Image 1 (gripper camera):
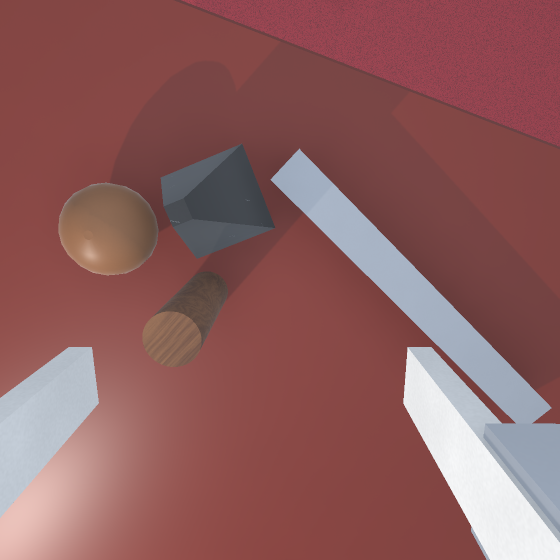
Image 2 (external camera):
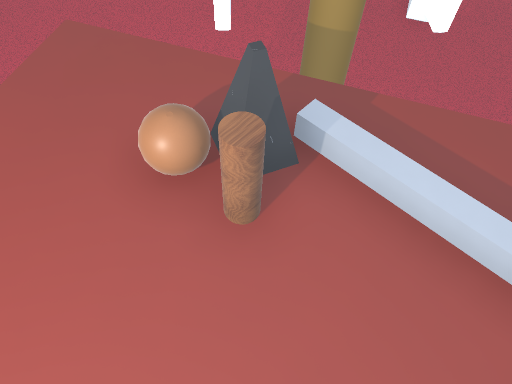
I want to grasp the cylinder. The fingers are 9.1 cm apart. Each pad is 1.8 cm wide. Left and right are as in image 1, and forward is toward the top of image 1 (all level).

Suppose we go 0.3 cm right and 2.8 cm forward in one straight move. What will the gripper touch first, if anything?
Nothing
